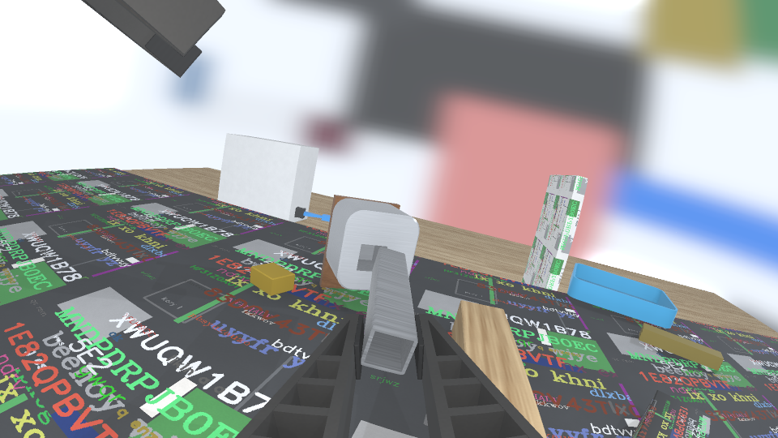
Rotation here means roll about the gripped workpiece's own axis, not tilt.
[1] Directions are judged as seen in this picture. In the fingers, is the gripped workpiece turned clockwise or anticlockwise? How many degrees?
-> clockwise, 17°
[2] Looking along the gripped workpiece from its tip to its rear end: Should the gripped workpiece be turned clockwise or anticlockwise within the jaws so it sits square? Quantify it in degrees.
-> clockwise, 17°
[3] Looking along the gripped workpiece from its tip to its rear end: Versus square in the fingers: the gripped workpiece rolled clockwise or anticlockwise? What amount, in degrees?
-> anticlockwise, 17°
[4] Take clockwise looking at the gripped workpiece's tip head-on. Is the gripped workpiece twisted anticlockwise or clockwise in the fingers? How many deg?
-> anticlockwise, 17°
